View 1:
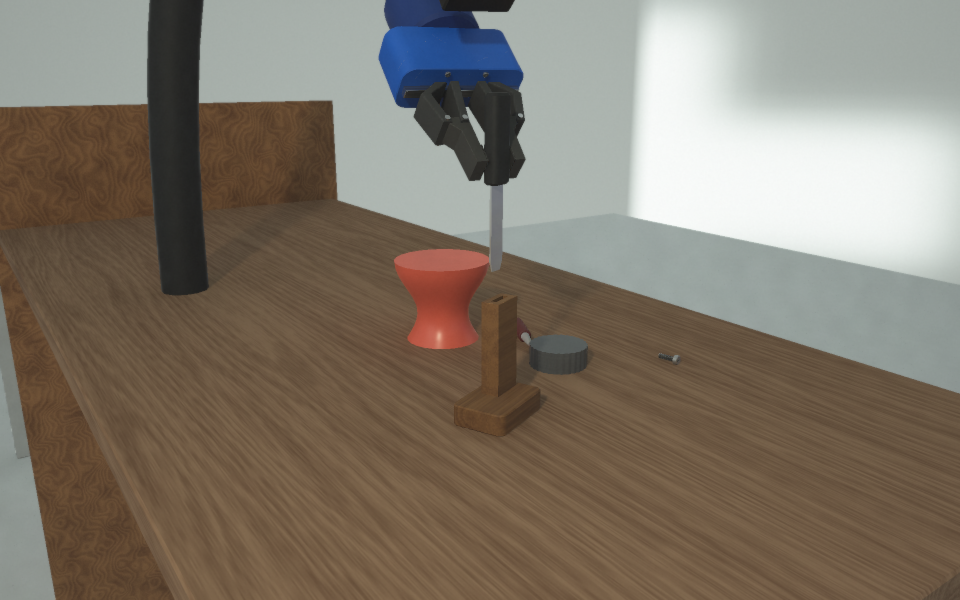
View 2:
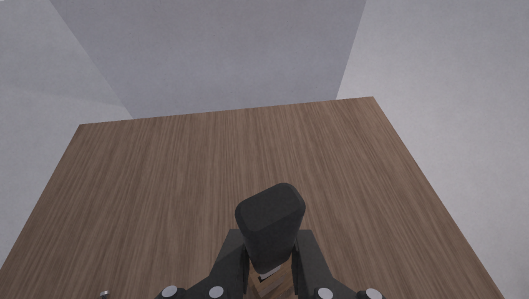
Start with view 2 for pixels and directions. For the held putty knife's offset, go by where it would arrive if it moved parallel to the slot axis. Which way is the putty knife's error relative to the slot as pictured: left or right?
Right

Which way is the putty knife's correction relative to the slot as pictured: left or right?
Left

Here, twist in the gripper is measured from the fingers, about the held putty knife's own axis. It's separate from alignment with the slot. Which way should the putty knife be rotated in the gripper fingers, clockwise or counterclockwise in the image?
Clockwise

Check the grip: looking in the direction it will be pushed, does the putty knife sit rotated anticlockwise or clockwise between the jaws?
It sits rotated anticlockwise between the jaws.

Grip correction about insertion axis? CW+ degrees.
+28°

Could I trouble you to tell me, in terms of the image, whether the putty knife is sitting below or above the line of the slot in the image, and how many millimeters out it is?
Below, 3 mm
